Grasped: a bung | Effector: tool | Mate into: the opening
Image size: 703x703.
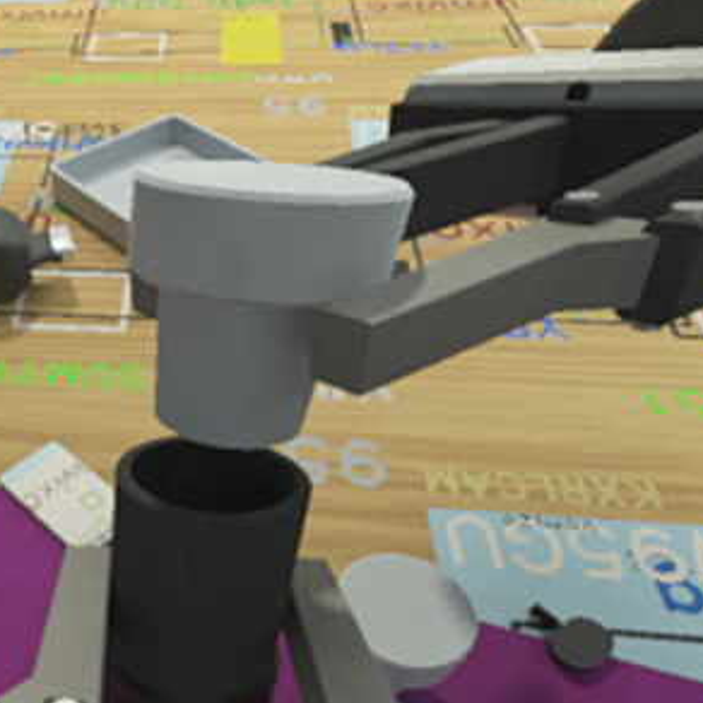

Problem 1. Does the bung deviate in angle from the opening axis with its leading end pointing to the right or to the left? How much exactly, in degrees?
Left, 1.9°
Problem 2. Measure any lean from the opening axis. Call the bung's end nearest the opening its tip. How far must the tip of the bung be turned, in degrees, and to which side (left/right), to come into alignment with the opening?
1.9 degrees, right
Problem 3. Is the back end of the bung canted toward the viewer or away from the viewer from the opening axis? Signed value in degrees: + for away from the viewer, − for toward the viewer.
-1.3
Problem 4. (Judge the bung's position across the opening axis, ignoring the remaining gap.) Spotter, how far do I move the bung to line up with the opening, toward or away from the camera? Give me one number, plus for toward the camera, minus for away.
+7.2 mm
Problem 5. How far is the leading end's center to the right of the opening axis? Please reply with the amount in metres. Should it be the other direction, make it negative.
0.0013
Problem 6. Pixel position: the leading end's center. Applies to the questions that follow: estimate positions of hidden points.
[226, 415]
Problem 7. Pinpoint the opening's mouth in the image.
[212, 472]
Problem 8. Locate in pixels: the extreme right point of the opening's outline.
[297, 482]
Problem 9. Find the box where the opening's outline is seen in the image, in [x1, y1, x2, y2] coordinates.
[130, 439, 297, 513]
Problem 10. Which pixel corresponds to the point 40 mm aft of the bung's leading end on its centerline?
[269, 178]
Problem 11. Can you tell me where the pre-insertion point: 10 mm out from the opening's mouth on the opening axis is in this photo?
[218, 422]
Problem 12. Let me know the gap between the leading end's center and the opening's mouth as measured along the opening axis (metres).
0.0087 m
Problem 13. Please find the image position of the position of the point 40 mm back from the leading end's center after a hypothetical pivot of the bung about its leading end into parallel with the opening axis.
[260, 177]
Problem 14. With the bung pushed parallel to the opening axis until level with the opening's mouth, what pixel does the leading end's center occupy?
[220, 457]
